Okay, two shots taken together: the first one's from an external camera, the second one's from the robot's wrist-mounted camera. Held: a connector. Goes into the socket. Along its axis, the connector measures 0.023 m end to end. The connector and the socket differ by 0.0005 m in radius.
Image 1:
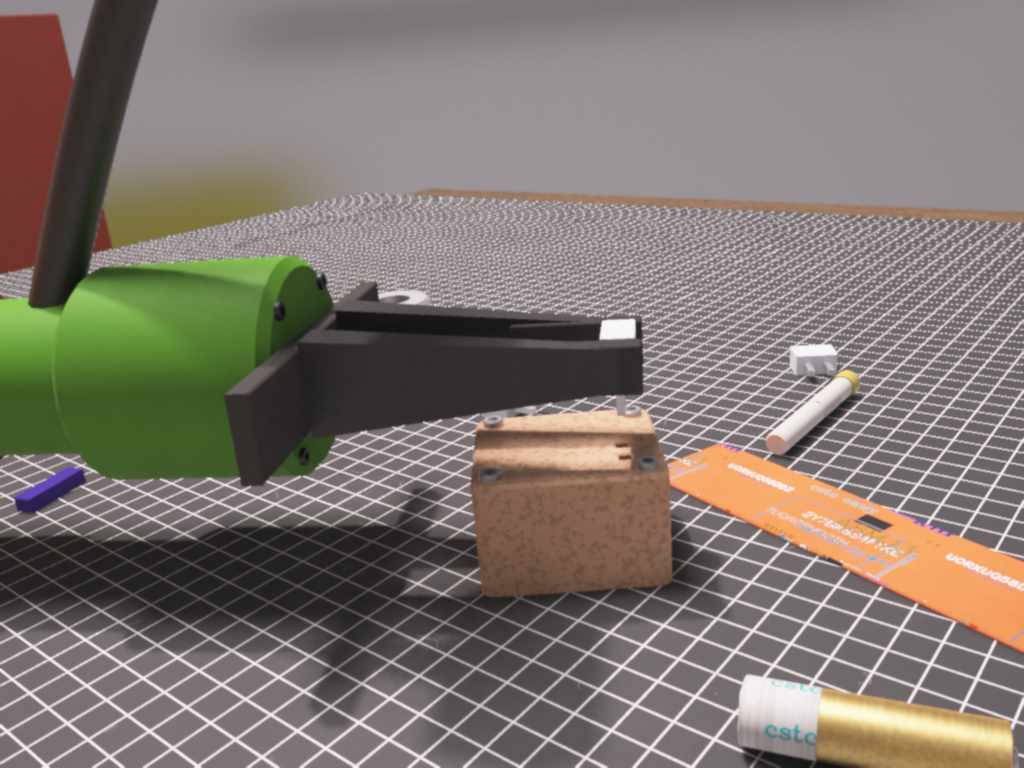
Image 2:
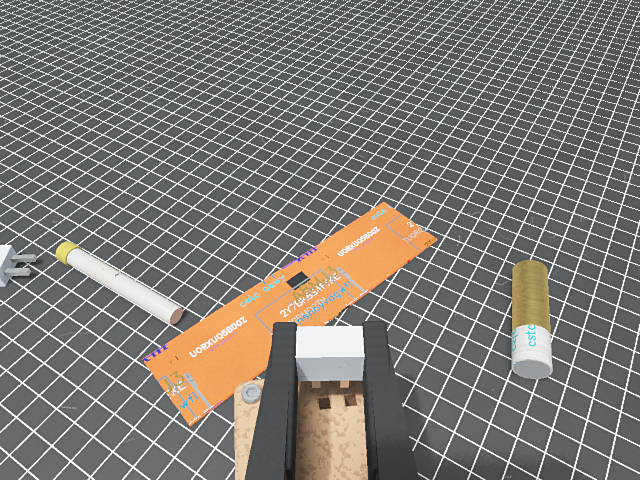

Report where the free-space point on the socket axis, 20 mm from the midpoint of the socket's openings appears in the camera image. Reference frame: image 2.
(339, 368)
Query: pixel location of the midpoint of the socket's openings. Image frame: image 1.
(623, 450)
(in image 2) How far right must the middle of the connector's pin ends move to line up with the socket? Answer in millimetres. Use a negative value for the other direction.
+2.3
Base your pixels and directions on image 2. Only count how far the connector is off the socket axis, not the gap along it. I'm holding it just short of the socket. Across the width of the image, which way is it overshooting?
To the left.
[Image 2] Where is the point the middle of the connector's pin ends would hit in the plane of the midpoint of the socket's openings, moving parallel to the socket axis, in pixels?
(329, 401)
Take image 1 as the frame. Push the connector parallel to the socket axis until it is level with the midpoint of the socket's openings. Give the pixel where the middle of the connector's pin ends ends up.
(623, 446)
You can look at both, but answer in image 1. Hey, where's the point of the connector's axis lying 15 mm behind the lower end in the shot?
(619, 357)
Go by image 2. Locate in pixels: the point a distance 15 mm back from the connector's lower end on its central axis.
(330, 357)
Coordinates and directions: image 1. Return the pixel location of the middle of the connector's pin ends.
(621, 409)
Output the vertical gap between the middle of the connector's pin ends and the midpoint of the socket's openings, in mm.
11.5 mm
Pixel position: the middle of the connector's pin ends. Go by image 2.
(330, 383)
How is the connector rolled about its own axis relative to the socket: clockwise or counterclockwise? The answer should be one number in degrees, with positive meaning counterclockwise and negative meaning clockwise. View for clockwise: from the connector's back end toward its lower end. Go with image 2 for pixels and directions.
-7
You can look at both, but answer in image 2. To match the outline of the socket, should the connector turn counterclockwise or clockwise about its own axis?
Counterclockwise
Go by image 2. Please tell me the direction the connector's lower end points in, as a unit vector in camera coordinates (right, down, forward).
[0.02, 0.68, 0.74]
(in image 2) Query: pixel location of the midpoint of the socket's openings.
(337, 401)
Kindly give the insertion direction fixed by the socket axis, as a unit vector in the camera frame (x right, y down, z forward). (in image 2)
[0.00, 0.68, 0.73]
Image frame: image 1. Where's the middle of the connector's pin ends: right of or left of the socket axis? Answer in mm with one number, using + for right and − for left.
-0.1
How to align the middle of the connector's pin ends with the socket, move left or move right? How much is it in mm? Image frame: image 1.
Right, 0.1 mm
